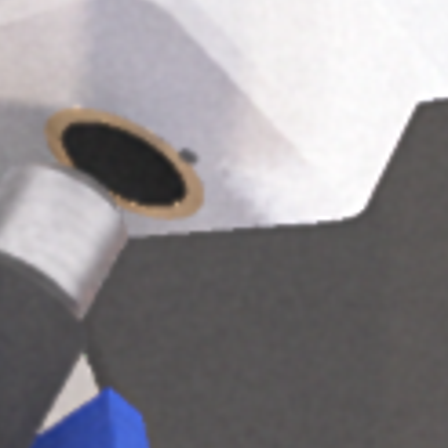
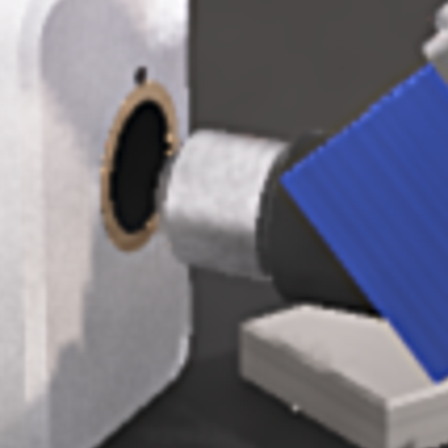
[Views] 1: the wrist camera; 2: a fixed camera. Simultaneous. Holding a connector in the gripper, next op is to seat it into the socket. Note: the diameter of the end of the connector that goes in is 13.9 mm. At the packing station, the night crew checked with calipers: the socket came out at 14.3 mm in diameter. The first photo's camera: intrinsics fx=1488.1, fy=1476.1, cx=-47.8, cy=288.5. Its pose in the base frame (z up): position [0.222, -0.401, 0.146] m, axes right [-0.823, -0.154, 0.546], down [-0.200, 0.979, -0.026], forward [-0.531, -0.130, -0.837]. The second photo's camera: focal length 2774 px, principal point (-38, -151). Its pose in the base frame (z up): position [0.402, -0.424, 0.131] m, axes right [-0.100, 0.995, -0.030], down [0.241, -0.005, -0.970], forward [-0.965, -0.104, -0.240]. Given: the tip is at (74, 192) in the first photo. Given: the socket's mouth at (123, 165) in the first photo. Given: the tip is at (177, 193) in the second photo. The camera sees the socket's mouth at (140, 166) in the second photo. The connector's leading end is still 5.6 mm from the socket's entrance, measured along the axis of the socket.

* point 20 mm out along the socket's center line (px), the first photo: (31, 323)
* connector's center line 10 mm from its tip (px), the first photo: (27, 271)
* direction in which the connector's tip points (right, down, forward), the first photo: [0.48, -0.81, 0.34]
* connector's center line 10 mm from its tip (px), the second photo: (266, 209)
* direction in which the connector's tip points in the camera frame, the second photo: [-0.86, -0.10, 0.50]
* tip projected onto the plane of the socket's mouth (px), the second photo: (128, 185)
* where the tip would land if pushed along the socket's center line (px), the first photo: (99, 149)
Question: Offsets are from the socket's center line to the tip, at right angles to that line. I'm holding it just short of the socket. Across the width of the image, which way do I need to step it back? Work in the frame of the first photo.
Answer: To the right.
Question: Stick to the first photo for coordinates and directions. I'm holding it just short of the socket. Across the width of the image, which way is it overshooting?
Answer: To the left.
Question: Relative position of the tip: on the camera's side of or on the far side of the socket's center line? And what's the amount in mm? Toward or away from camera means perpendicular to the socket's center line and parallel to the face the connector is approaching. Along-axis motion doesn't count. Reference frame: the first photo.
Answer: 0.4 mm to the camera's side
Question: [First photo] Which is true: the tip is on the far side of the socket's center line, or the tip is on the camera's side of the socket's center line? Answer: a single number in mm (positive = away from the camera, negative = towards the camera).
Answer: -0.4
